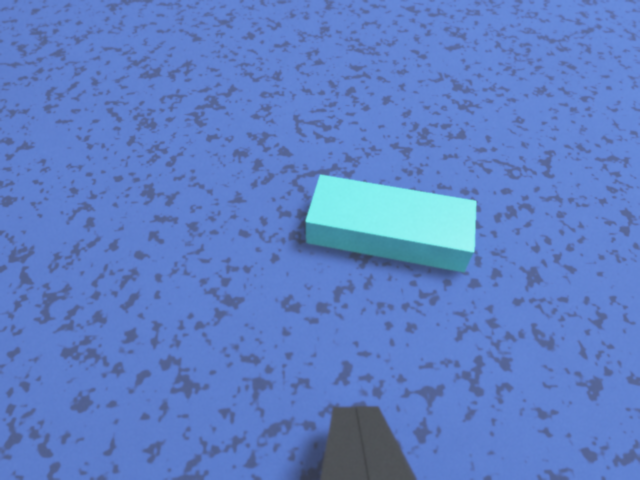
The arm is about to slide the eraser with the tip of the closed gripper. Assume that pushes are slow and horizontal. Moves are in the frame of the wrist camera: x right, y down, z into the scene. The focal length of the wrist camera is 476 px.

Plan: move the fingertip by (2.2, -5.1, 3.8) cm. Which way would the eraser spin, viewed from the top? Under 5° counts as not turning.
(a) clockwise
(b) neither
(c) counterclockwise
c

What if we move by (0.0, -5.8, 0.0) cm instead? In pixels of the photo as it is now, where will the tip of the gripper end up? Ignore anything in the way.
(354, 181)

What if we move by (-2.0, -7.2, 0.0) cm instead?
(270, 126)

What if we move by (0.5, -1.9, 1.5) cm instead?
(367, 333)
